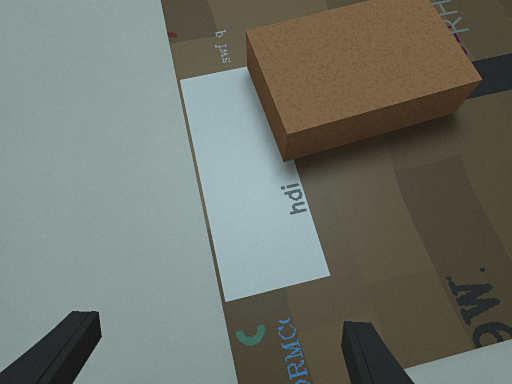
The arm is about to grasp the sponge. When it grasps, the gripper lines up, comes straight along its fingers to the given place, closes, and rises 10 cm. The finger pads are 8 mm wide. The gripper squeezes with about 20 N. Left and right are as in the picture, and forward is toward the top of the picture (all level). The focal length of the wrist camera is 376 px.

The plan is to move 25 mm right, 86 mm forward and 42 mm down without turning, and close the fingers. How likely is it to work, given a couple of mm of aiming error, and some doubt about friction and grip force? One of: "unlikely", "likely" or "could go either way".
unlikely
